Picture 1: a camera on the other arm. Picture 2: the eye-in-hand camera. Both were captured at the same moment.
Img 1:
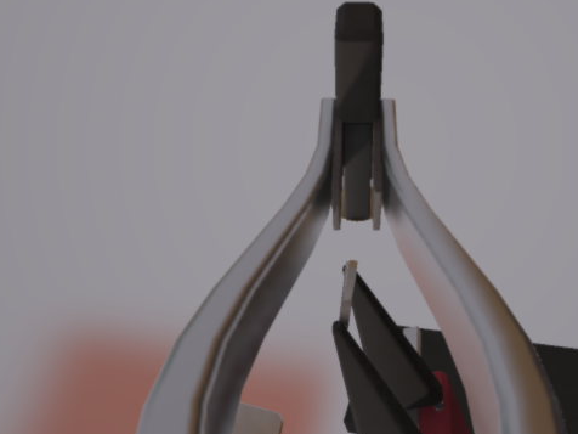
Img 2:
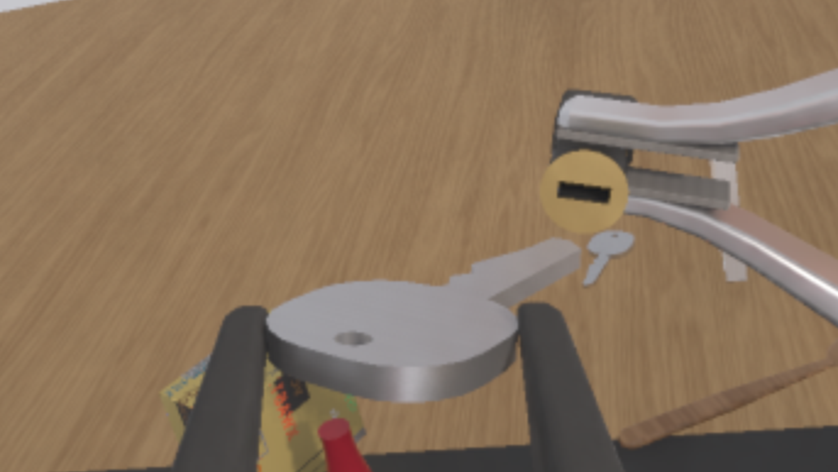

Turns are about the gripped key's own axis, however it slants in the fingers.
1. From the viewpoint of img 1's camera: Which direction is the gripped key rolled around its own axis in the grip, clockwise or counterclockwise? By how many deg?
counterclockwise, 3 deg
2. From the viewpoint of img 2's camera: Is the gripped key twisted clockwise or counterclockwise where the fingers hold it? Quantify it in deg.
clockwise, 3 deg
